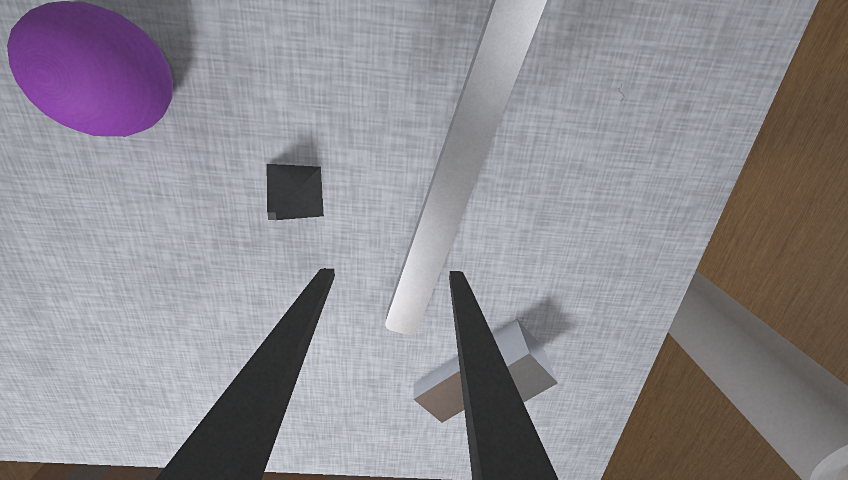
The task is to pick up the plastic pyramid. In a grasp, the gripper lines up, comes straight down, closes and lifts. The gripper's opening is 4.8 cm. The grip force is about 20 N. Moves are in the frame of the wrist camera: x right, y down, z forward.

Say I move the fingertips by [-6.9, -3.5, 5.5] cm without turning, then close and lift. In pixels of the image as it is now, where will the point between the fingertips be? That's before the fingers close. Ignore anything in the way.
[278, 201]

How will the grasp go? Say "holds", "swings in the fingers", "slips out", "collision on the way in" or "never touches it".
holds
